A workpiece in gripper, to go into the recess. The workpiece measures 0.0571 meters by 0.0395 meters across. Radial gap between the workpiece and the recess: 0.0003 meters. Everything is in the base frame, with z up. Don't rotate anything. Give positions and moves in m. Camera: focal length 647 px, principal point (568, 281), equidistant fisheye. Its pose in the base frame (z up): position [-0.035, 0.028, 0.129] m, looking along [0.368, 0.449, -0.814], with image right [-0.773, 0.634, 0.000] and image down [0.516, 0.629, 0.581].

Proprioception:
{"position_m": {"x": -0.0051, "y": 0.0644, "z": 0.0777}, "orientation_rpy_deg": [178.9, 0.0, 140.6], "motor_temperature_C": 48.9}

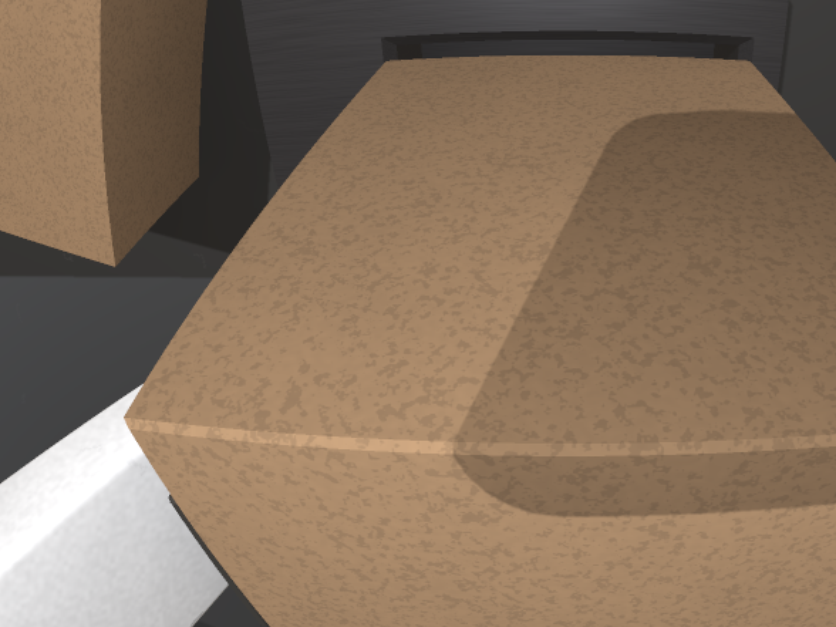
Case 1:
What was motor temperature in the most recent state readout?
48.9 C
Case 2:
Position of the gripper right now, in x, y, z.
{"x": -0.0051, "y": 0.0644, "z": 0.0777}
